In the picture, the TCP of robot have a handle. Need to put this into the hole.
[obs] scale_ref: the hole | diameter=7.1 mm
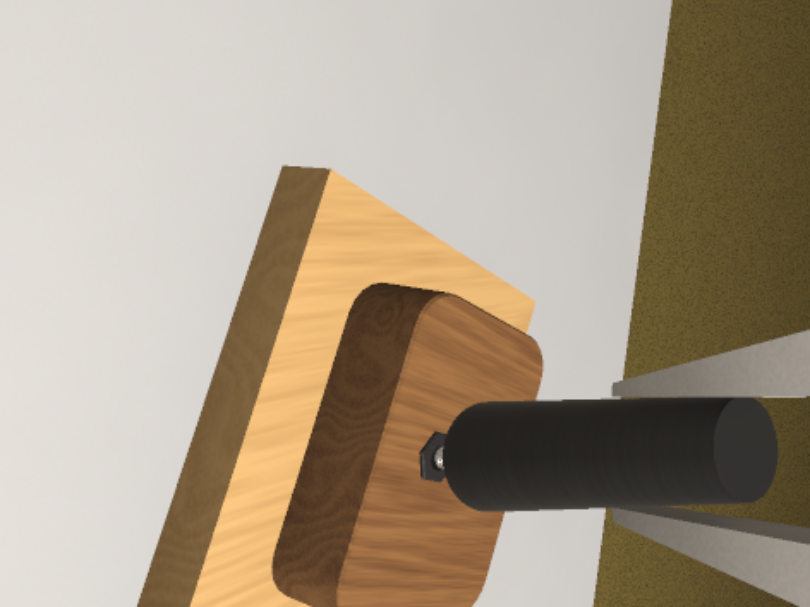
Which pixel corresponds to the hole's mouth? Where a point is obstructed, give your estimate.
[440, 457]
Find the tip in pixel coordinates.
[443, 457]
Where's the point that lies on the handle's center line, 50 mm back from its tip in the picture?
[569, 454]
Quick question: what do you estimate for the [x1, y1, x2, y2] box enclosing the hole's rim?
[431, 444, 449, 471]
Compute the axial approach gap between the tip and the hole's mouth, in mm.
1.2 mm
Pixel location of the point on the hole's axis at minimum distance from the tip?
[443, 458]
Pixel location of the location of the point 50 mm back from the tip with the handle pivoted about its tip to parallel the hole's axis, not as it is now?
[611, 503]
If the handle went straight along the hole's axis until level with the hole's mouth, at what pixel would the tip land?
[440, 456]
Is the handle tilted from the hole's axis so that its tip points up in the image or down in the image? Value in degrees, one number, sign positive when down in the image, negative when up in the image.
9
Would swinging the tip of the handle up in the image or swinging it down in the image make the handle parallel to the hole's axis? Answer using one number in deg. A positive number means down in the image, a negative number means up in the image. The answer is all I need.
-9
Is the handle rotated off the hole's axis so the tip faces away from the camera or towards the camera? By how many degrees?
away, 22 deg
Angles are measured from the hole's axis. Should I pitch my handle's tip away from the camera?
No.
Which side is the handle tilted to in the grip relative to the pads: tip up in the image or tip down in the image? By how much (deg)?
down, 4 deg
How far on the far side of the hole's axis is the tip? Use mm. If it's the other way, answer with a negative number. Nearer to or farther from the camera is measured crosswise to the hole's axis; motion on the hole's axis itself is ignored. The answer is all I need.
-0.1
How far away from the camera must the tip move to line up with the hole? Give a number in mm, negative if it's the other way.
0.1
